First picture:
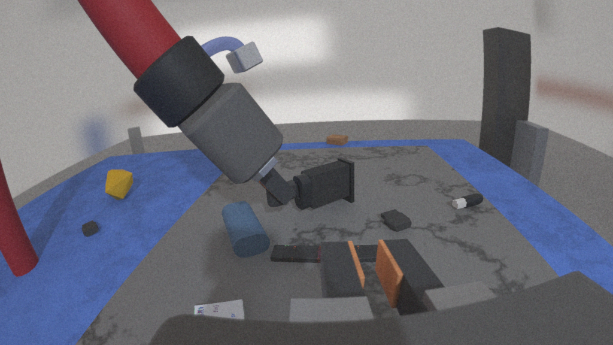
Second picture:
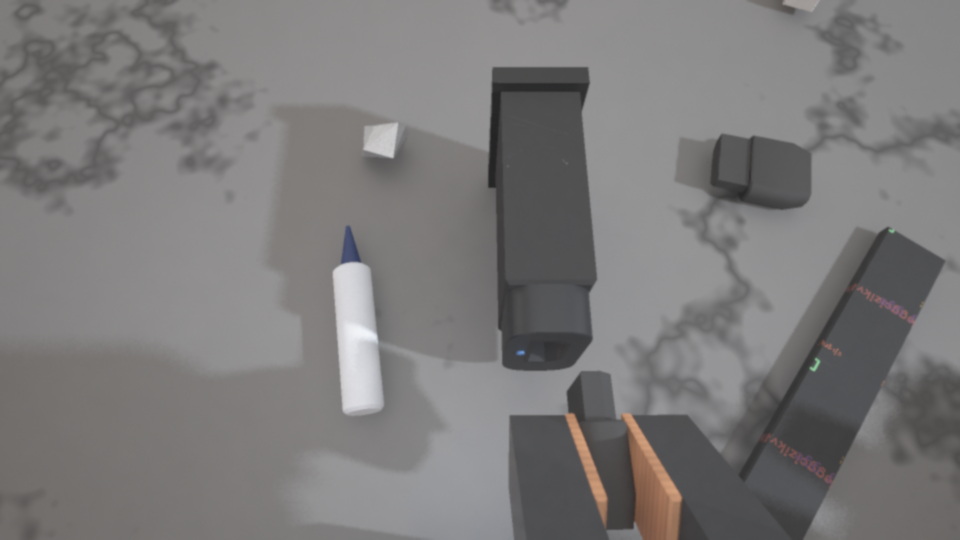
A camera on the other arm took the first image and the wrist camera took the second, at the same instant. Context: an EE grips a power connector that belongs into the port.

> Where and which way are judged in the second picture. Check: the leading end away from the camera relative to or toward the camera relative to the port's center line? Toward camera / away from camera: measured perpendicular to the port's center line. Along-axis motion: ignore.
toward

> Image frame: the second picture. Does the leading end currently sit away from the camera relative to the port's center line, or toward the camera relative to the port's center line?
toward

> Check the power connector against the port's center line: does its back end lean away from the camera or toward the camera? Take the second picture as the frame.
toward

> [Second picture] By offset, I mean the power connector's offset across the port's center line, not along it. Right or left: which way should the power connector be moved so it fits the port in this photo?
left

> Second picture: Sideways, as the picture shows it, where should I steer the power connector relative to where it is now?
Further left

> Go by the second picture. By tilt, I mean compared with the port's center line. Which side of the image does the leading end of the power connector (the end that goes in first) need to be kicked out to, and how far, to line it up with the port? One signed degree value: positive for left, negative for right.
-1.7°

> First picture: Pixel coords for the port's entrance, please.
[298, 191]

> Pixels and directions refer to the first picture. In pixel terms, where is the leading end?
[294, 189]

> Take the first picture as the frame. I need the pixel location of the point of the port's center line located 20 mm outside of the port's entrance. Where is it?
[282, 196]

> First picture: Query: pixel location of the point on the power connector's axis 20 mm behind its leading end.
[277, 194]

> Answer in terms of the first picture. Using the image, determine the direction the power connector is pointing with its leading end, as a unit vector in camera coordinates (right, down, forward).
[0.82, -0.22, 0.52]

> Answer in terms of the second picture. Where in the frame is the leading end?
[588, 380]

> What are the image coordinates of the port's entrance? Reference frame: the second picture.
[546, 352]

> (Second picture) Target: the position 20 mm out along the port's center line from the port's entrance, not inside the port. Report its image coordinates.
[550, 434]

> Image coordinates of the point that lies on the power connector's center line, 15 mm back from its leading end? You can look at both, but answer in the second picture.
[595, 448]

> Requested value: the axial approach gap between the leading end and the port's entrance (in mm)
8.8

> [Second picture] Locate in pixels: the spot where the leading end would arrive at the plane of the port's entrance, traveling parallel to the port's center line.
[585, 344]

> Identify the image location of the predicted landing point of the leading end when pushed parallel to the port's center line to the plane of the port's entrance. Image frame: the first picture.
[301, 187]
